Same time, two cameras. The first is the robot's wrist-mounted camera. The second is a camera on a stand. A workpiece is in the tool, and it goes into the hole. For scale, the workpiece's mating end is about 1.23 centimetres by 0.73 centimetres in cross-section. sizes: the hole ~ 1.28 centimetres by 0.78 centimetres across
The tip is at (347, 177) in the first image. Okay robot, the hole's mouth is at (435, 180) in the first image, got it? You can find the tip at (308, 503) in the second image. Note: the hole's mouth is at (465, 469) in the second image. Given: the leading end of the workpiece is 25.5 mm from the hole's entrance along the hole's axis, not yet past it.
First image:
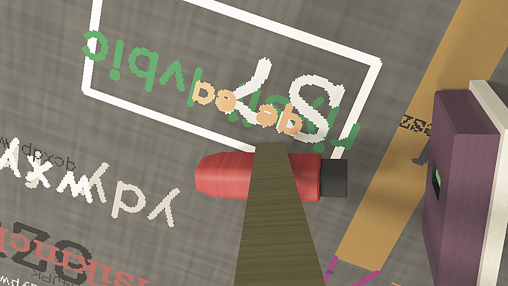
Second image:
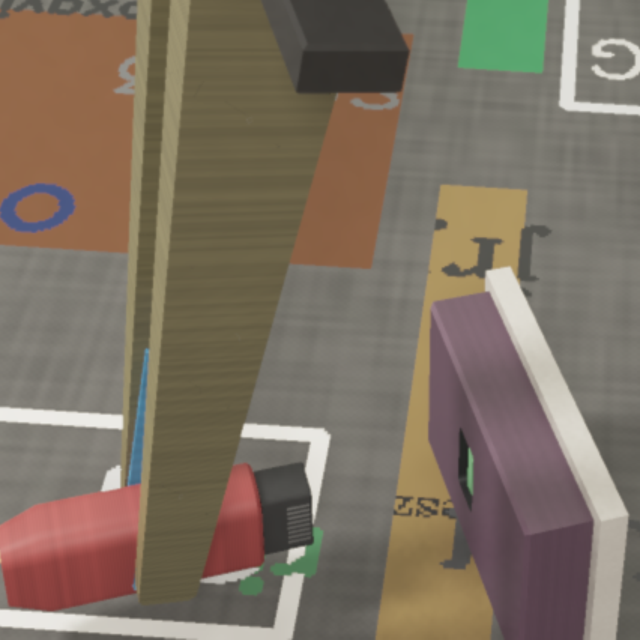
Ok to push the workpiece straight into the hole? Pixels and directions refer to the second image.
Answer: Yes. It's lined up and straight, so push it straight in.
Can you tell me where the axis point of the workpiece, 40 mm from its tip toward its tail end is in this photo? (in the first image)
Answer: (219, 174)
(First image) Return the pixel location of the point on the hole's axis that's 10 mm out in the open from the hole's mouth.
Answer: (400, 179)
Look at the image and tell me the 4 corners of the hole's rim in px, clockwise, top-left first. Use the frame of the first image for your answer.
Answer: (433, 158), (440, 179), (438, 203), (431, 180)
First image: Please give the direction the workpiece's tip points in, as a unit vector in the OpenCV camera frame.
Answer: [0.98, 0.02, -0.19]
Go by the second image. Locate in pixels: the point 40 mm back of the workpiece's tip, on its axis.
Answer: (45, 557)
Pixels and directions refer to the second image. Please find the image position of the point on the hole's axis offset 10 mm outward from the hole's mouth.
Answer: (404, 482)
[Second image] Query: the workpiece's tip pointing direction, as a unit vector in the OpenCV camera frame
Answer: [0.95, -0.14, 0.27]
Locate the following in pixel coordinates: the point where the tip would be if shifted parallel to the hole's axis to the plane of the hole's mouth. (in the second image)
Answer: (465, 469)
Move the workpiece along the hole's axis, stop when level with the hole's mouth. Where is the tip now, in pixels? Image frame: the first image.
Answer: (435, 180)
